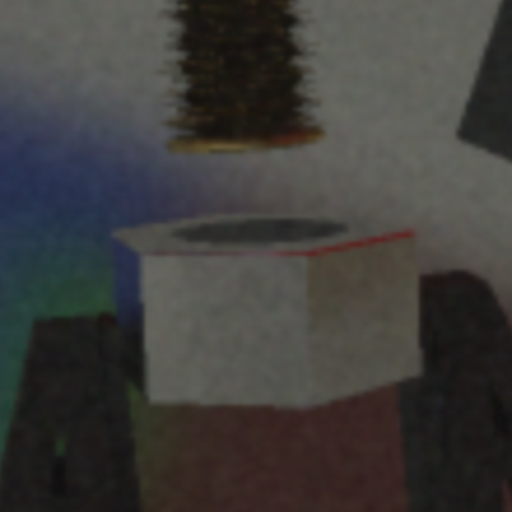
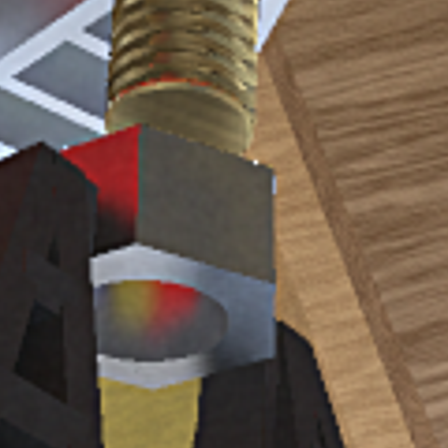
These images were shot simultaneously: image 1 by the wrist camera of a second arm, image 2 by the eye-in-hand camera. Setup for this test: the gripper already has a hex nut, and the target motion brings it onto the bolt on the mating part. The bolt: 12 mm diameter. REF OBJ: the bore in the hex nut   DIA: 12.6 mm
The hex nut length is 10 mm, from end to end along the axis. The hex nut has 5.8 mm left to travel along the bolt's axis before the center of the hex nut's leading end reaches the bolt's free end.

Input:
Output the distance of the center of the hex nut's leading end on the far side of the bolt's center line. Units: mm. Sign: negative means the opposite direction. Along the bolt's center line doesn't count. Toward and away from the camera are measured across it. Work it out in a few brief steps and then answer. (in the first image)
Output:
The first image: leading end at (260, 230), bolt at (246, 146)
The second image: leading end at (147, 205), bolt at (179, 132)
Let g be the gap along the axis, d the offset away from the first image's camera, and s the offset to the right in the first image
s ≈ 0.5 mm
In the first image it looks 6.0 mm out along the axis: 1.0 g - 0.08 d = 6.0
In the second image it looks -2.1 mm across the axis (right is positive): 0.66 d - 0.75 s = -2.1
Solving: g = 5.8 mm, d = -2.6 mm
So: -2.6

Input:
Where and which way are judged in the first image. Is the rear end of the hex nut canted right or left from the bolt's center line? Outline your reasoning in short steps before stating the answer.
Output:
Leading end at (260, 230)
10 mm back along its center line: (265, 369)
If it were straight, that would be at (271, 369)
The difference has a component of 6.0 px left
At about 14.12 px/mm, that's 6.0 / 14.12 = 0.4 mm
Its rear end leans asin(0.4 / 10) = 2° that way, so its leading end points right
So: left

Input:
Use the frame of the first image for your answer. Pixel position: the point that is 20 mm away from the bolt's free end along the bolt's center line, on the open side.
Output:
(268, 416)

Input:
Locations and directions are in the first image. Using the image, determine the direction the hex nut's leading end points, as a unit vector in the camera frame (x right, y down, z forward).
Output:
[-0.03, -1.00, 0.04]

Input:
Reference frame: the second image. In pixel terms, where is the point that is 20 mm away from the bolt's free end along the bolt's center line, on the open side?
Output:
(166, 358)

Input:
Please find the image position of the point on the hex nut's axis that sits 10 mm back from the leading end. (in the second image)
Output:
(145, 320)

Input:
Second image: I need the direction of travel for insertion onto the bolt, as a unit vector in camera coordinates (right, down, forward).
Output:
[0.01, -0.90, 0.43]

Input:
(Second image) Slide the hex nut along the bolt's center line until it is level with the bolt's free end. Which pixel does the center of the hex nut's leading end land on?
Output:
(151, 142)

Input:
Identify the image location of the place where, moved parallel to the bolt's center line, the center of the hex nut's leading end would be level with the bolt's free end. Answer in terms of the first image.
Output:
(253, 148)

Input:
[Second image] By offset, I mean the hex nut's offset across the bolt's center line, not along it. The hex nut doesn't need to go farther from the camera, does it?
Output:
No, it doesn't.

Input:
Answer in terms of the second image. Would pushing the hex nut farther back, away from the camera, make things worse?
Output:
Yes

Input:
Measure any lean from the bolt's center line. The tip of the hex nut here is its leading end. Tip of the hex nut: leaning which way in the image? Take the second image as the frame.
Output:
Left

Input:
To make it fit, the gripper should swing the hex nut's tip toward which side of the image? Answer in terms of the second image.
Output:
Right
